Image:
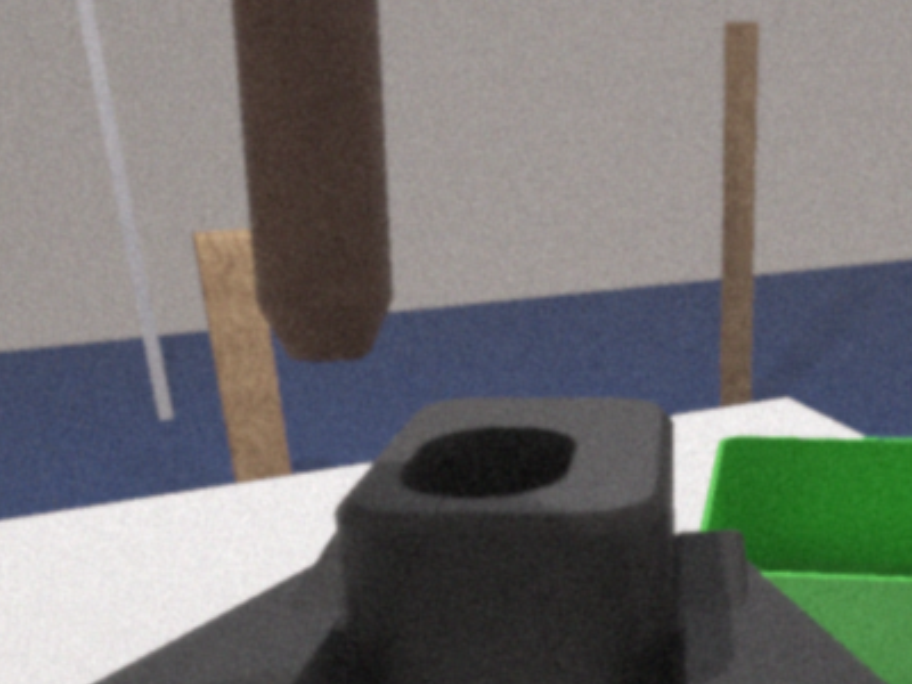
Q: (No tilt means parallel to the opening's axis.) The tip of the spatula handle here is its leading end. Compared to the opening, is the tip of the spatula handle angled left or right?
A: Left.
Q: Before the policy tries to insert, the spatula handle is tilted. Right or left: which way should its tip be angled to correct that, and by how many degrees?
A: Right, 2 degrees
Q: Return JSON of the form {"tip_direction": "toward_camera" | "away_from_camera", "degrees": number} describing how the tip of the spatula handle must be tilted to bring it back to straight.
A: {"tip_direction": "away_from_camera", "degrees": 5}
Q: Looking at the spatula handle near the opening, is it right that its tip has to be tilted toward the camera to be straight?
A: No
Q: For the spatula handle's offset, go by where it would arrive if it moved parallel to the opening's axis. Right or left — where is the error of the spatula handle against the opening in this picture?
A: Left
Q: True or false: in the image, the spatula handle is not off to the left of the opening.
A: False
